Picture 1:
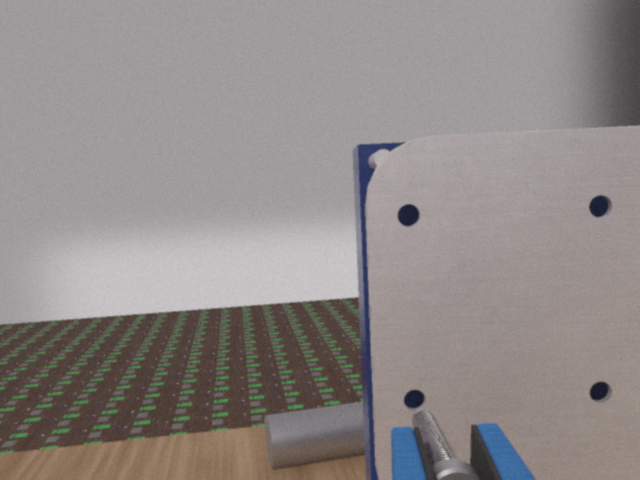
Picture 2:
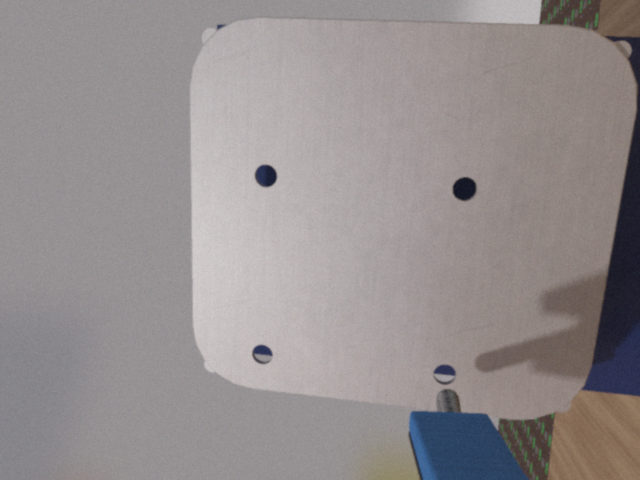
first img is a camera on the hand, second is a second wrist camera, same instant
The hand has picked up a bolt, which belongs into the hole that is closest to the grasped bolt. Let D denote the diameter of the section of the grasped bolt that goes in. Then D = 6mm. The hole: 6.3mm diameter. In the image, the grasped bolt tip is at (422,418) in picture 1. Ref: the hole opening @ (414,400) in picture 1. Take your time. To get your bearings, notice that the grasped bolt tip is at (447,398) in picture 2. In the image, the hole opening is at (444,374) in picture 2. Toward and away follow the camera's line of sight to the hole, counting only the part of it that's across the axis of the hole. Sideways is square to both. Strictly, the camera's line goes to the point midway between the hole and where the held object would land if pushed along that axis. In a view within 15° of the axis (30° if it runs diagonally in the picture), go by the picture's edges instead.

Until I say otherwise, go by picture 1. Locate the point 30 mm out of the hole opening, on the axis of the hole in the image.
(435,448)
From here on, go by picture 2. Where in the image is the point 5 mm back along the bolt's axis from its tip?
(448,408)
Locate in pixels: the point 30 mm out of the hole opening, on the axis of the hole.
(451,434)
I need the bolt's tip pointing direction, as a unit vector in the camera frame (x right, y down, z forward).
[0.15, -0.24, 0.96]
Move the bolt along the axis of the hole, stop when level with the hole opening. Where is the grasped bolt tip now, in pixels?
(444,374)
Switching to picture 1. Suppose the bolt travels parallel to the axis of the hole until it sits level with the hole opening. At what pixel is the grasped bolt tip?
(414,400)
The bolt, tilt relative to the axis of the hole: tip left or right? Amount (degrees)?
0 degrees
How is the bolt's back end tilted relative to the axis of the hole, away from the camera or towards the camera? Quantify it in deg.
0 degrees
